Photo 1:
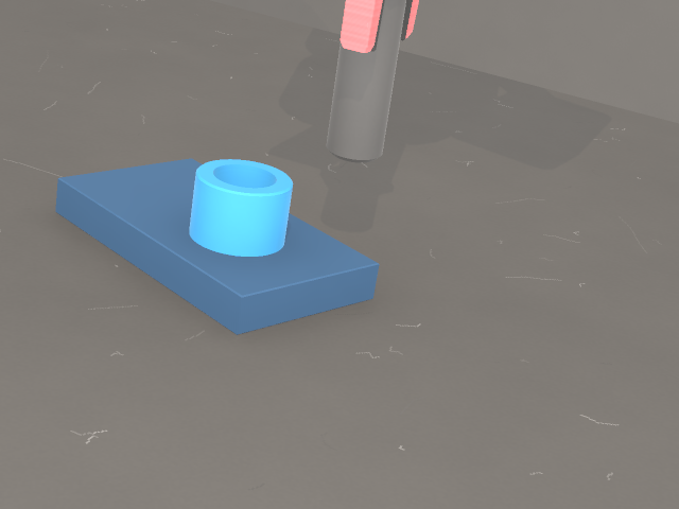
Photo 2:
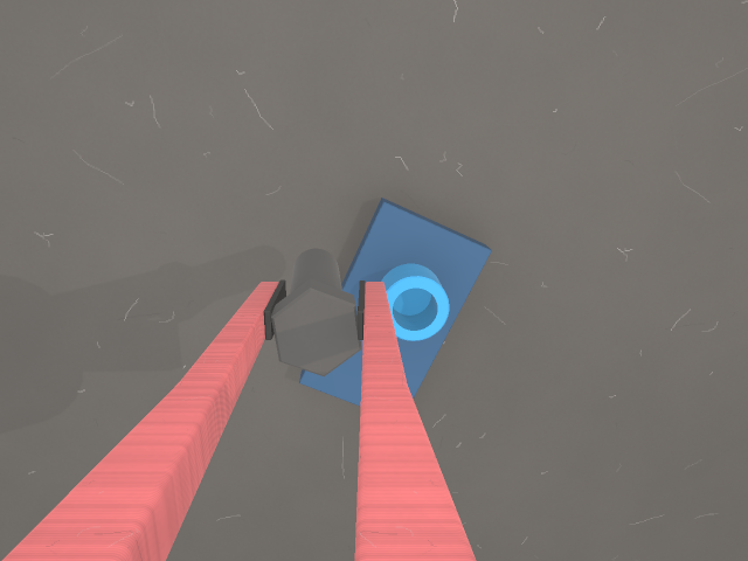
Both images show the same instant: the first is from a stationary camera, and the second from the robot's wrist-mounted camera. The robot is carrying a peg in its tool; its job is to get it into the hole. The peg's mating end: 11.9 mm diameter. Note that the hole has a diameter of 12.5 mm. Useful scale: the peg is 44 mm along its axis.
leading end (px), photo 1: (353, 153)
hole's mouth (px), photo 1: (245, 176)
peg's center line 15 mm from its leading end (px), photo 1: (363, 85)
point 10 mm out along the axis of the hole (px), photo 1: (251, 127)
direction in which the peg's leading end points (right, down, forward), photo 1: [-0.13, 0.89, 0.44]
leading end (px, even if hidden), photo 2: (316, 269)
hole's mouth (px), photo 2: (415, 309)
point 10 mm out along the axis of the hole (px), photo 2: (420, 323)
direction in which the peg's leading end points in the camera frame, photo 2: [-0.11, -0.30, 0.95]
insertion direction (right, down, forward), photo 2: [-0.05, -0.30, 0.95]
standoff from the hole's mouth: 1.0 mm
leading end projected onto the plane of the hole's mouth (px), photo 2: (316, 268)
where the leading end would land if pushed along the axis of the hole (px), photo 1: (352, 158)
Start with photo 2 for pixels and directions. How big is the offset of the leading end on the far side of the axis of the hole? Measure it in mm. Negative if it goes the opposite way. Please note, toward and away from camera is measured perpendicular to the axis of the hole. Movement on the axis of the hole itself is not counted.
-15.2
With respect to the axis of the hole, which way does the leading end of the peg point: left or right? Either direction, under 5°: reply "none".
none
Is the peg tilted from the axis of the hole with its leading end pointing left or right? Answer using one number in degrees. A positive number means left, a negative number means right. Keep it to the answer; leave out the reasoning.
3
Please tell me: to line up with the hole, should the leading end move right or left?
right
